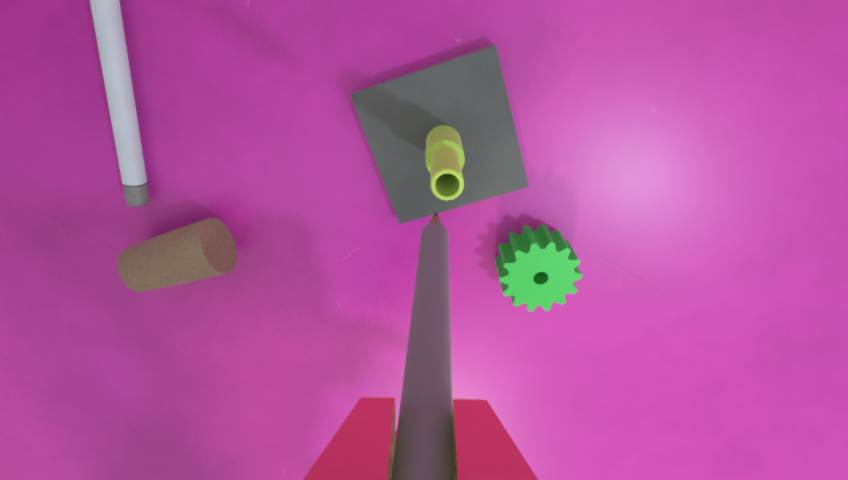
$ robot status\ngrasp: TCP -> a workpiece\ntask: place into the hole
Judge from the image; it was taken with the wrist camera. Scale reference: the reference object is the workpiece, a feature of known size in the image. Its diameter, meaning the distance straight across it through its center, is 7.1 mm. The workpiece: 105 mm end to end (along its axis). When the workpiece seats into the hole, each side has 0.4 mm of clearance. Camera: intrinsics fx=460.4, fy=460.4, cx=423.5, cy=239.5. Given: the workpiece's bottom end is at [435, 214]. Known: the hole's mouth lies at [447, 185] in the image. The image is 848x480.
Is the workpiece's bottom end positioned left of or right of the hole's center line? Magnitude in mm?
3.9 mm left
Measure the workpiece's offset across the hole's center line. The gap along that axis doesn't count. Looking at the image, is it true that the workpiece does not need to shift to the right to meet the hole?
No
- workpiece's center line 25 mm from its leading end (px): [434, 250]
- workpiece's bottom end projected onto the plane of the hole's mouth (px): [435, 192]
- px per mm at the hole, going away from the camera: 3.0
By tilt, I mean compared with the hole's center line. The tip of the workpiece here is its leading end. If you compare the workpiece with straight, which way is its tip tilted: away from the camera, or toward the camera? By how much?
Away from the camera, 4 degrees
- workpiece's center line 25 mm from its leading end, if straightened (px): [436, 255]
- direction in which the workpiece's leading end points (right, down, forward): [0.04, -0.39, 0.92]
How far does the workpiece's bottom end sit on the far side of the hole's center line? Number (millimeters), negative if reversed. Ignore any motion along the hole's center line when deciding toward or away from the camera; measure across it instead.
2.2
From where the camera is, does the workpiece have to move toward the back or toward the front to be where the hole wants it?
front
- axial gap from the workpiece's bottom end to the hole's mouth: 17.5 mm
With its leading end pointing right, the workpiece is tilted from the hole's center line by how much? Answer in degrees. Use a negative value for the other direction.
1
